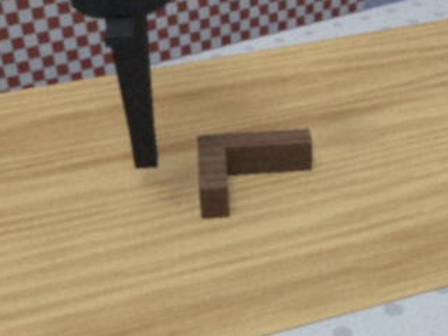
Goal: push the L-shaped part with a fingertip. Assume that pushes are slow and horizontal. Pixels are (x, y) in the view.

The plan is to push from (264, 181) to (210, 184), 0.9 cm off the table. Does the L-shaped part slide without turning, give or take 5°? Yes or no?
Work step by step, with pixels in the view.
In the view, it goes mostly left.
The center of mass is at (239, 163).
The push's line passes below the center of mass.
Pushing left, below the center of mass, turns it clockwise.
Answer: No
